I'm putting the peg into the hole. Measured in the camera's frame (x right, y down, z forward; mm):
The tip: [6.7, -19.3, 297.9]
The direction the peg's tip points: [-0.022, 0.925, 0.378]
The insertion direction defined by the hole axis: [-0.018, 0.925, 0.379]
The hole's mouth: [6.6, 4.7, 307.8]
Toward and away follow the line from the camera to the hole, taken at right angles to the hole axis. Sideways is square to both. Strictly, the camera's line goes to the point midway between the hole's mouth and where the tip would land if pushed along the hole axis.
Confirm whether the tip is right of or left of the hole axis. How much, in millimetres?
Left, 0.4 mm

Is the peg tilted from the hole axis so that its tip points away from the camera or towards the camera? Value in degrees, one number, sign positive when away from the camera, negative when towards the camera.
0

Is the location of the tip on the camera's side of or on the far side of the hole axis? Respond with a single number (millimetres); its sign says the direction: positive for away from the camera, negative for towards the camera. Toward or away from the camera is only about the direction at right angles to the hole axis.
-0.1
